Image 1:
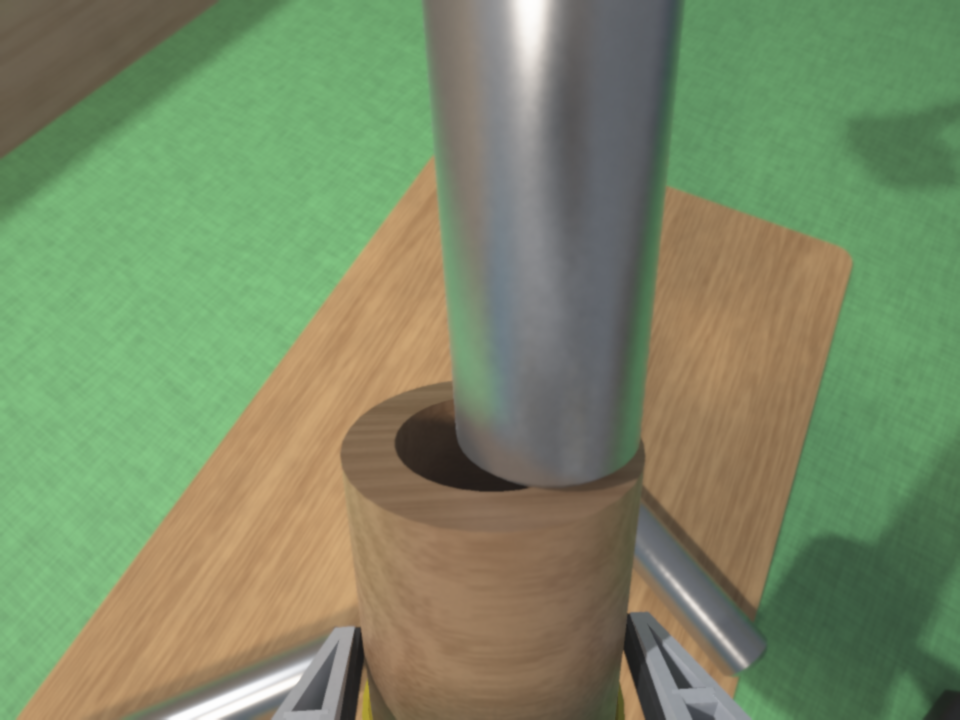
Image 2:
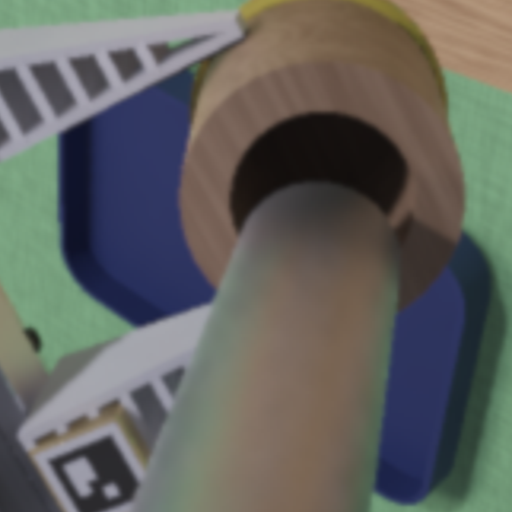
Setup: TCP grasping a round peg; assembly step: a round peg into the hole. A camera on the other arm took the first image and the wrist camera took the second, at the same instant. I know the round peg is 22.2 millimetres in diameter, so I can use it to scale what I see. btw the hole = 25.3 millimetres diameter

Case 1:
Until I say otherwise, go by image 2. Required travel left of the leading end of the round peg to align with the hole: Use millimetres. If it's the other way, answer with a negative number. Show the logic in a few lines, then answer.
Leading end at (319, 255), hole at (322, 201)
Gap along the axis ≈ 1.0 mm
Pushed straight in, it lands at (319, 253)
Its miss has a component of 4.3 px left
Scale that way ≈ 7.35 px/mm
Offset = 4.3 / 7.35 = 0.6 mm
So: -0.6

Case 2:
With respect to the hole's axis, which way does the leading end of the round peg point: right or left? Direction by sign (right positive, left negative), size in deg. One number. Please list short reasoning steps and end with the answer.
Leading end at (319, 255)
50 mm back along its center line: (280, 405)
If it were straight, that would be at (324, 406)
The difference has a component of 43.9 px left
At about 9.16 px/mm, that's 43.9 / 9.16 = 4.8 mm
Its rear end leans asin(4.8 / 50) = 6° that way, so its leading end points right
So: 6

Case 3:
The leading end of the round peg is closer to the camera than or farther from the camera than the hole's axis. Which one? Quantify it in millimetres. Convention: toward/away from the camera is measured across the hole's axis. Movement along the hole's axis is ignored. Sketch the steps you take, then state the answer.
Image 2: leading end at (319, 255), hole at (322, 201)
Image 1: leading end at (546, 440), hole at (491, 435)
Let g be the gap along the axis, d the offset away from image 2's camera, and s the offset to the right in image 2
s ≈ -0.6 mm
In image 2 it looks 7.5 mm out along the axis: 0.3 g + 0.95 d = 7.5
In image 1 it looks -0.6 mm out along the axis: 0.87 g - 0.17 d + 0.46 s = -0.6
Solving: g = 1.1 mm, d = 7.5 mm
So: farther, 7.5 mm
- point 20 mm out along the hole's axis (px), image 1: (491, 285)
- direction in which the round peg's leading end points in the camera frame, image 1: [0.05, 0.89, 0.45]
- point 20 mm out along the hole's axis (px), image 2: (324, 248)
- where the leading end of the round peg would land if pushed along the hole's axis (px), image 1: (546, 447)

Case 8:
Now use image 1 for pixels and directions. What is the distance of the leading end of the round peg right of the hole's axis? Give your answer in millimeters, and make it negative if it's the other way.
7.0

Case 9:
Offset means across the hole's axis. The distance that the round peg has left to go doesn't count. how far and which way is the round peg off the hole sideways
7.0 mm right

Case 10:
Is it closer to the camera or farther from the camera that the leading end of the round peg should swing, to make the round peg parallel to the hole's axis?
closer

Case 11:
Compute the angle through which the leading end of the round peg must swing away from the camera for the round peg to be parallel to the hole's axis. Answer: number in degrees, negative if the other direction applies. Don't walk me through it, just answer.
-5
